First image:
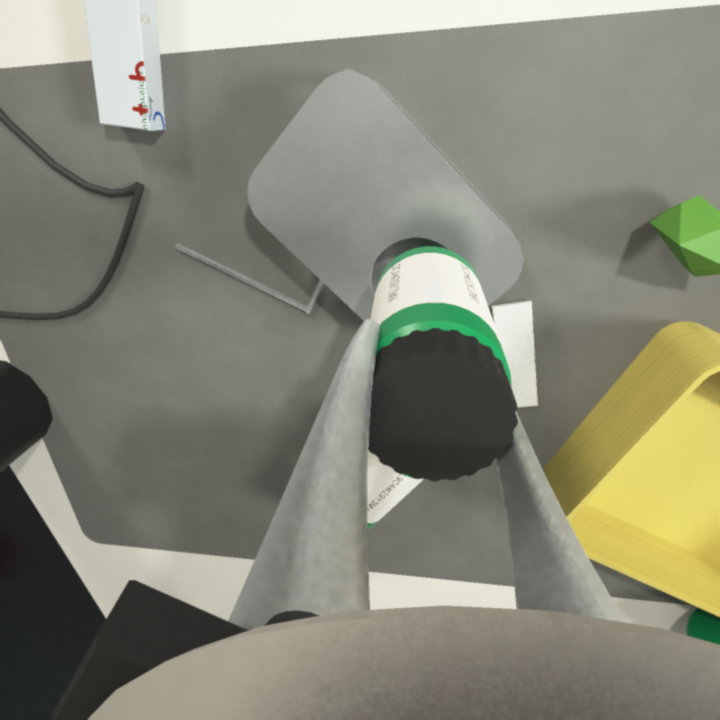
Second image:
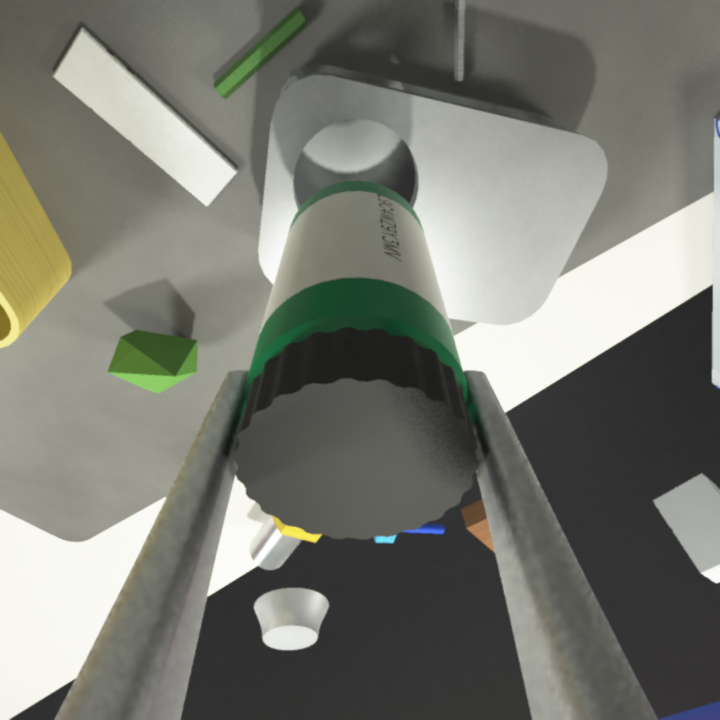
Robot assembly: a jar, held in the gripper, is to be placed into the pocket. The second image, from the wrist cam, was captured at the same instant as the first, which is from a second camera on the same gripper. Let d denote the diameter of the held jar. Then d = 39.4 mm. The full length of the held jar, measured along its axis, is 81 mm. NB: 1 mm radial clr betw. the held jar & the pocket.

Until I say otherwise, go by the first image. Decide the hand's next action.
Swing the jar's tail end 4° to the left, pivoting on its leading end. Shift the jar 5.3 mm to the left and 5.9 mm away from the viewer. Then push it straight in.

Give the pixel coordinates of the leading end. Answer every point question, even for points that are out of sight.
(427, 295)

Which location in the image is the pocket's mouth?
(415, 284)

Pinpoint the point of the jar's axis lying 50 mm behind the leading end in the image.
(431, 358)

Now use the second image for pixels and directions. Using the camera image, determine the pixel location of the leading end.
(356, 247)

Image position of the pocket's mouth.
(356, 188)

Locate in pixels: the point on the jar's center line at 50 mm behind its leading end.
(356, 350)

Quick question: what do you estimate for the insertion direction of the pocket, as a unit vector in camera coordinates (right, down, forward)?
[-0.07, -0.60, 0.80]

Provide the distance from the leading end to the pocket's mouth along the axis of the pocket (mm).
29.9 mm

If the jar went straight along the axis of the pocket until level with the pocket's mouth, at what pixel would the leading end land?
(350, 211)

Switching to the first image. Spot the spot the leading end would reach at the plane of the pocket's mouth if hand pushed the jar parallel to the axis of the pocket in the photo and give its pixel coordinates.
(429, 272)

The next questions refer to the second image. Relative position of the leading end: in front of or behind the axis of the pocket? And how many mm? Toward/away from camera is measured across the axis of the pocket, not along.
behind, 7.2 mm

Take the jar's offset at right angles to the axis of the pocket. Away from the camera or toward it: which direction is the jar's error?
Away from the camera.
